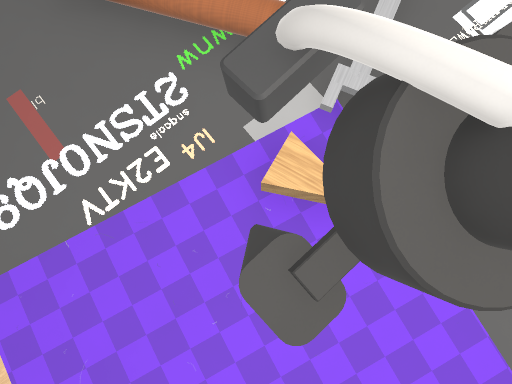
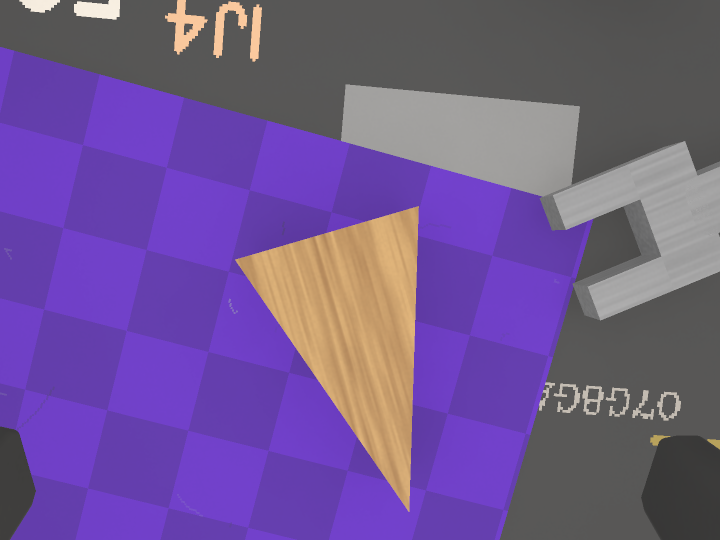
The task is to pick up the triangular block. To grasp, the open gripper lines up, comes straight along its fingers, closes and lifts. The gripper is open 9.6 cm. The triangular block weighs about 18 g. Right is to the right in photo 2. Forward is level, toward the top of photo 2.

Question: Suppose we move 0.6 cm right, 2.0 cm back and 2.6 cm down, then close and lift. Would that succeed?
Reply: No

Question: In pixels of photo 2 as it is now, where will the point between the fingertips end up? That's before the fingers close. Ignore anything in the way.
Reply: [373, 507]

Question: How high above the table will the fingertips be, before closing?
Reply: 3.0 cm

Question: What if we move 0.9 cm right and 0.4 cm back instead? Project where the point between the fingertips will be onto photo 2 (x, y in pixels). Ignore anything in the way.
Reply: [402, 488]

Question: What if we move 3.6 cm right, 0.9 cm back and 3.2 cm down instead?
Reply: [510, 441]

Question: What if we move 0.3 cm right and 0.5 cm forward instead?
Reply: [360, 433]

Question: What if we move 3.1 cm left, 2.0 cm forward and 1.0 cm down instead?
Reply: [161, 328]

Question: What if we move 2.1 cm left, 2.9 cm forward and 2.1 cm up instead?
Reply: [154, 295]
